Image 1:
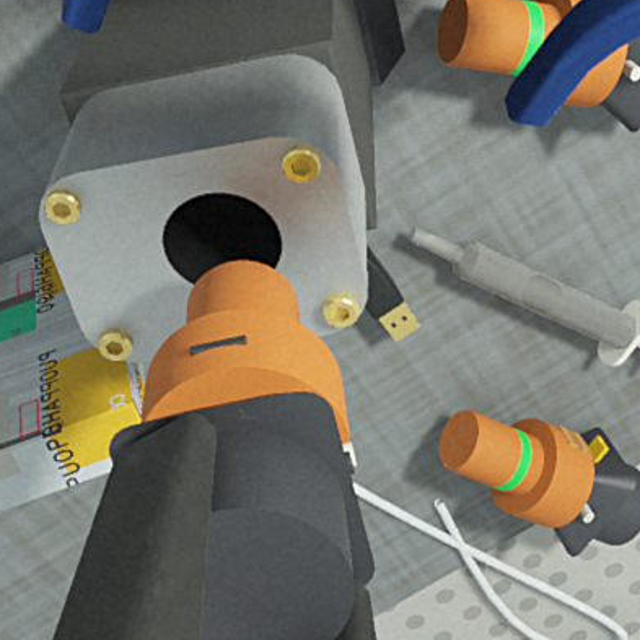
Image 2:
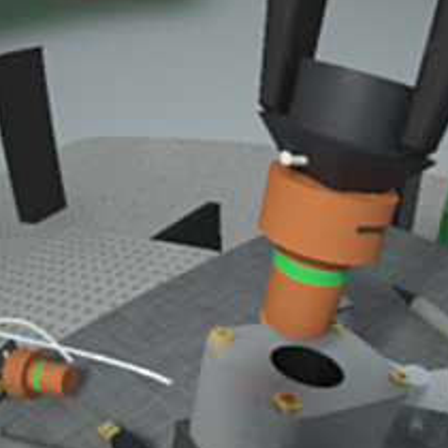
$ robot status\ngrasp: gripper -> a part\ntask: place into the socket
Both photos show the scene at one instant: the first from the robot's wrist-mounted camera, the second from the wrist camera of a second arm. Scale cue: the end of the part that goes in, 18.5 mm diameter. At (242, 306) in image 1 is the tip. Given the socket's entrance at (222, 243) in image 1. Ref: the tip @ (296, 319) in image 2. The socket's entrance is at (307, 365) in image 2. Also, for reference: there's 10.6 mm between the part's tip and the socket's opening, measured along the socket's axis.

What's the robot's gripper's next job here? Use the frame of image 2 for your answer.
Swing the part's rear end 7° further from the camera, pivoting on its tip. Shift the part 6 mm to the right and 2 mm nearer to the camera. Then slide it straight in.
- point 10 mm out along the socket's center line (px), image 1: (216, 277)
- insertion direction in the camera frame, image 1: [0.10, -0.50, 0.86]
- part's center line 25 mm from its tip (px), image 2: (320, 232)
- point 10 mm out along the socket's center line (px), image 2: (318, 332)
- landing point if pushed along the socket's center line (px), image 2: (285, 354)
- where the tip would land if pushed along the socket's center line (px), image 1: (247, 269)
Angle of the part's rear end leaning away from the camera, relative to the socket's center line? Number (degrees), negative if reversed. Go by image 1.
-6
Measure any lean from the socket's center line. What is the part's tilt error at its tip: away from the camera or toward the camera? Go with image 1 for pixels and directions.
The tip is off by 6° away from the camera.
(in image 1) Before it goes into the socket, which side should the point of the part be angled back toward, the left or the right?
It should be angled back toward the right.
